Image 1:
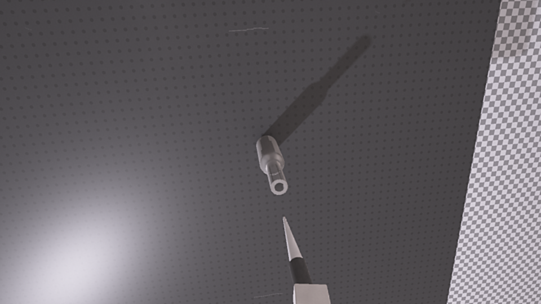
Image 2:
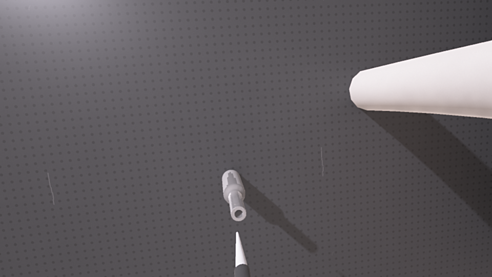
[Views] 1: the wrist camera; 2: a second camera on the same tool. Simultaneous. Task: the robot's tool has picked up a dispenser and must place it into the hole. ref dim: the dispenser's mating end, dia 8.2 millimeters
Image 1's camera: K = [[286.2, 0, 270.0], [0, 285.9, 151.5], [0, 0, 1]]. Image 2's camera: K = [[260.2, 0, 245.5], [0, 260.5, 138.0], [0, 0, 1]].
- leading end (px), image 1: [284, 217]
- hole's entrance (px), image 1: [279, 187]
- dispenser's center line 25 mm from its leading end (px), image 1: [289, 238]
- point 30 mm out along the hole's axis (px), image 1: [284, 203]
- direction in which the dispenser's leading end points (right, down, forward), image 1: [-0.11, -0.33, 0.94]
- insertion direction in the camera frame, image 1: [-0.10, -0.31, 0.95]
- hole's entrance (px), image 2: [238, 214]
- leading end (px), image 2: [237, 233]
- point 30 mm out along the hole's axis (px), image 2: [241, 227]
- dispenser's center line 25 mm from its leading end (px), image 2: [239, 249]
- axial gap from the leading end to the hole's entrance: 42.6 mm
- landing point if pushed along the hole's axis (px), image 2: [233, 212]
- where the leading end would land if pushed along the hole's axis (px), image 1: [277, 192]

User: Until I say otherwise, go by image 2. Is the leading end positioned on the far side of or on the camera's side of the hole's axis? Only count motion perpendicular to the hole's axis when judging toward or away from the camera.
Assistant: camera's side

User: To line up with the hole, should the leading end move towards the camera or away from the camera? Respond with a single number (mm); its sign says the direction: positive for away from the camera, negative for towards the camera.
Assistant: 2.7

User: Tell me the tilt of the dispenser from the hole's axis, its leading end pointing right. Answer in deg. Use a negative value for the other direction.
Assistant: 1

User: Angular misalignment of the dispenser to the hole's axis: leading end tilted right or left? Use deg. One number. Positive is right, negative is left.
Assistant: 1
